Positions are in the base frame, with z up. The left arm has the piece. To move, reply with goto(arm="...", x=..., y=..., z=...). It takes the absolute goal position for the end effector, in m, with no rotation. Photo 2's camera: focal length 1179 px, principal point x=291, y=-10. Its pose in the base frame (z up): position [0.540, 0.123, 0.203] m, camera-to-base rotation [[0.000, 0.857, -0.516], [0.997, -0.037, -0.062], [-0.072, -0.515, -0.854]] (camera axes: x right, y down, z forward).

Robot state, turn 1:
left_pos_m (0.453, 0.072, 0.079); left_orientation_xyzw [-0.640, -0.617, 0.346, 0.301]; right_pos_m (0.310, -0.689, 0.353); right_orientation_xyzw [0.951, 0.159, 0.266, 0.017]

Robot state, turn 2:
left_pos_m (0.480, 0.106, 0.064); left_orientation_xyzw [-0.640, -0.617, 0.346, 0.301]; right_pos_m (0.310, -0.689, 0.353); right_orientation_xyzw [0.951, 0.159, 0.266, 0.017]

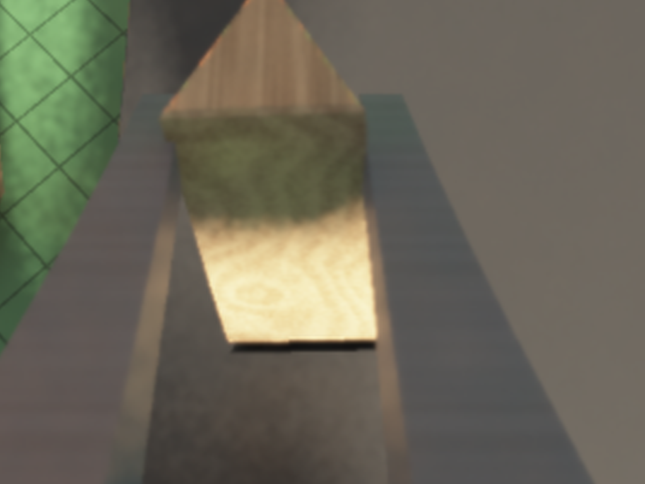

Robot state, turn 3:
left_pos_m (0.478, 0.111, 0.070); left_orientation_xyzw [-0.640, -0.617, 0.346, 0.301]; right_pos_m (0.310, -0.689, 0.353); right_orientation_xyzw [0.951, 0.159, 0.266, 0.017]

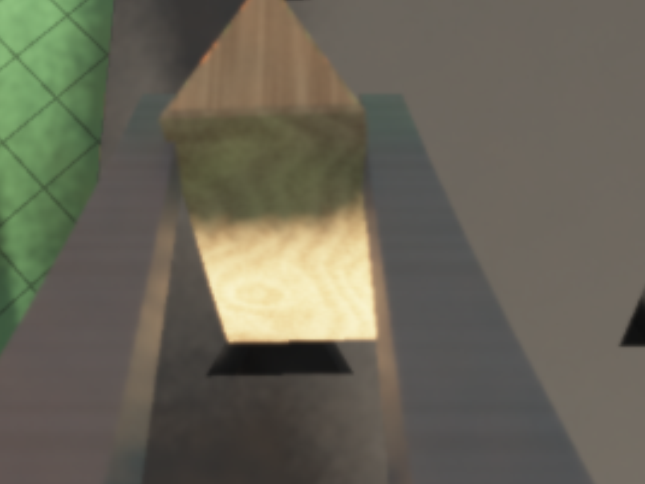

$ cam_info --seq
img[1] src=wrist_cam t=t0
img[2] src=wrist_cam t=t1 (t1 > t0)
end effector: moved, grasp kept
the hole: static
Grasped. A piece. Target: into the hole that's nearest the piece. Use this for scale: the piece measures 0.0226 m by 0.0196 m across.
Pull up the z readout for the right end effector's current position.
0.353 m
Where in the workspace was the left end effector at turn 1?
(0.453, 0.072, 0.079)
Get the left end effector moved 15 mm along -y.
goto(arm="left", x=0.478, y=0.096, z=0.070)
